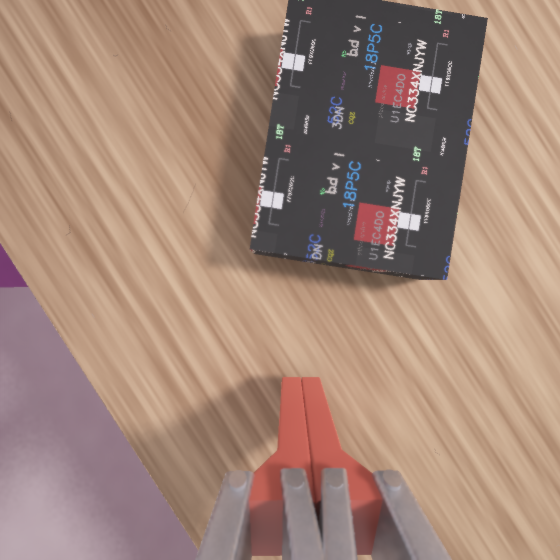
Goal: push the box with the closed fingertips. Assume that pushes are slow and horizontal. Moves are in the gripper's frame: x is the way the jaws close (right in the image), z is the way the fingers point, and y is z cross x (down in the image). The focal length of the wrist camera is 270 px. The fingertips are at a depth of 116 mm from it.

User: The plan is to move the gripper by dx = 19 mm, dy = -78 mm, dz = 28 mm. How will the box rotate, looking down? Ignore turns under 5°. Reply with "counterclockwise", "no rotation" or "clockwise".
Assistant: no rotation
